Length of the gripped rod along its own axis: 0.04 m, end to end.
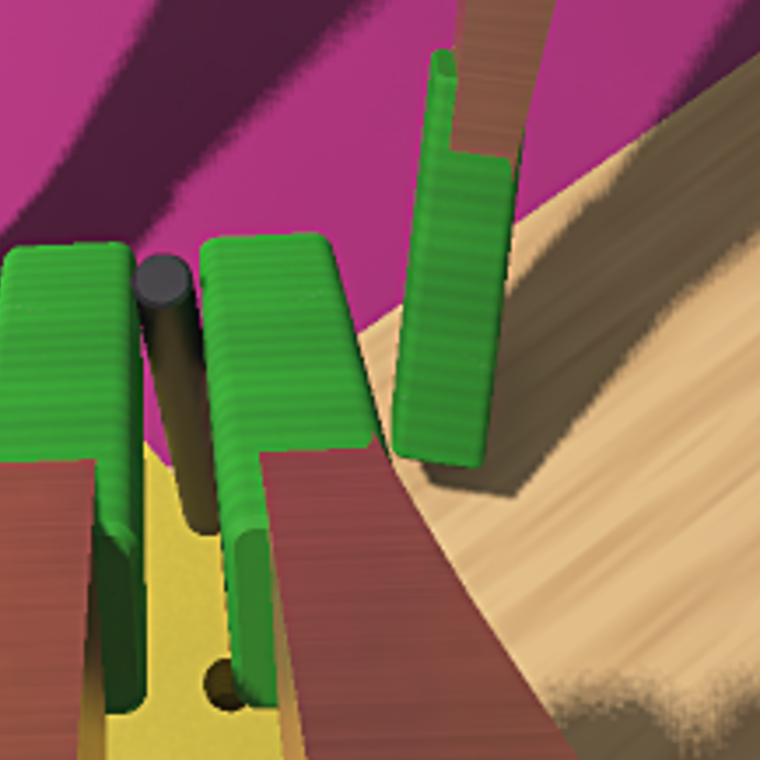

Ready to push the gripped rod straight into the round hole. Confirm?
Not yet. Swing the gripped rod's tail end 4° to the right, pivoting on its tip. Move the gripped rod 1.4 mm to the right and 2.7 mm toward the viewer. Then slide it straight in.
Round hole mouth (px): [229, 684]
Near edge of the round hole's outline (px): [230, 712]
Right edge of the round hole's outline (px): [255, 684]
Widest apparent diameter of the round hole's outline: 55 px
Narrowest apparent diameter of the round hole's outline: 51 px
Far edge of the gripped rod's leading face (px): [208, 487]
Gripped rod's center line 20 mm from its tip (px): [187, 406]
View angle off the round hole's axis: 19°
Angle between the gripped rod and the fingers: 50°
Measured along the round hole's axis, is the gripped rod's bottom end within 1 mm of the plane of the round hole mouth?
No
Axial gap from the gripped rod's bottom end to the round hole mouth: 33.3 mm
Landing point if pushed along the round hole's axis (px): [214, 655]
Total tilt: 4°
